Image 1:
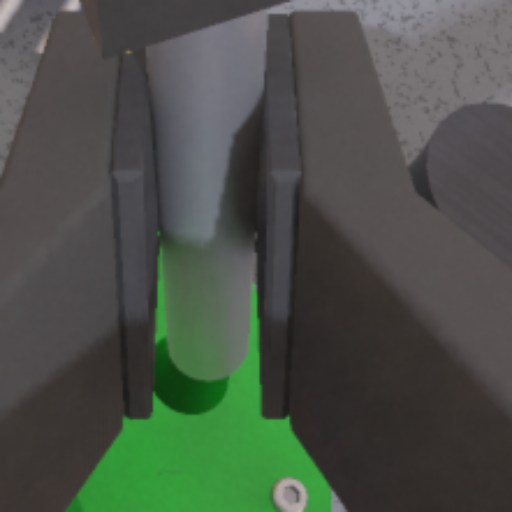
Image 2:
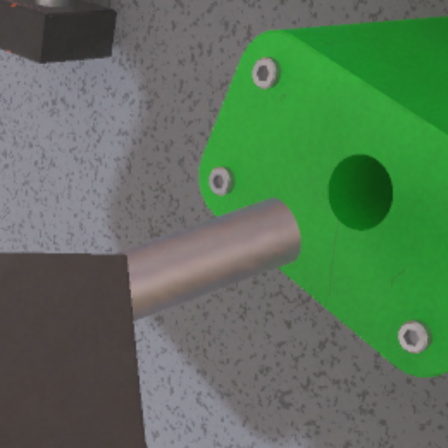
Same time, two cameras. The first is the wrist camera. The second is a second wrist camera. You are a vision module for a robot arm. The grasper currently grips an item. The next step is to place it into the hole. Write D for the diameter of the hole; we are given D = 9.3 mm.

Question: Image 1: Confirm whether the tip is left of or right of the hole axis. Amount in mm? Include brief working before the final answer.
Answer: Tip at (208, 342), hole at (188, 372)
Gap along the axis ≈ 13.1 mm
Pushed straight in, it lands at (166, 384)
Its miss has a component of 21.3 px left
Scale that way ≈ 8.96 px/mm
Offset = 21.3 / 8.96 = 2.4 mm
=> 2.4 mm left
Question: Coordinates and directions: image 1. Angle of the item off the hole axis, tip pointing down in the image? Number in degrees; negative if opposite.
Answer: 1
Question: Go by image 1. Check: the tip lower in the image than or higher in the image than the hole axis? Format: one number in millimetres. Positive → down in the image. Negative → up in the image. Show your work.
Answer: Tip at (208, 342), hole at (188, 372)
Gap along the axis ≈ 13.1 mm
Pushed straight in, it lands at (166, 384)
Its miss has a component of 14.4 px down in the image
Scale that way ≈ 8.91 px/mm
Offset = 14.4 / 8.91 = 1.6 mm
=> 1.6
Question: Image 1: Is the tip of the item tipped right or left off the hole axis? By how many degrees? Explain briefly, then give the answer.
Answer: Tip at (208, 342)
50 mm back along its center line: (206, 59)
If it were straight, that would be at (449, 94)
The difference has a component of 229.6 px left
At about 13.6 px/mm, that's 229.6 / 13.6 = 16.9 mm
Its back end leans asin(16.9 / 50) = 20° that way, so its tip points right
=> 20 deg right
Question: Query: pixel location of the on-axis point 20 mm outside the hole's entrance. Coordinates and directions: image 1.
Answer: (255, 304)
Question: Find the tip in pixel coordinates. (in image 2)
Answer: (280, 230)
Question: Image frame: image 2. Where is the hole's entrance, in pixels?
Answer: (359, 192)
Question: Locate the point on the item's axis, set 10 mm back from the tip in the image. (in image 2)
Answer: (205, 257)
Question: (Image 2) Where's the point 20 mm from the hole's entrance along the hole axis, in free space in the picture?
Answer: (243, 215)
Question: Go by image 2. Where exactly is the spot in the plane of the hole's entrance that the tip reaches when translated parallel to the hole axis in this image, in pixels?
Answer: (353, 214)
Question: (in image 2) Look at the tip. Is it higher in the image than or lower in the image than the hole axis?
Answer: lower
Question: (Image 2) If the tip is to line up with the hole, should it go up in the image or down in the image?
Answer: up
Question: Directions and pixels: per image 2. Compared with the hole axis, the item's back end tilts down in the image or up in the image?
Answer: down
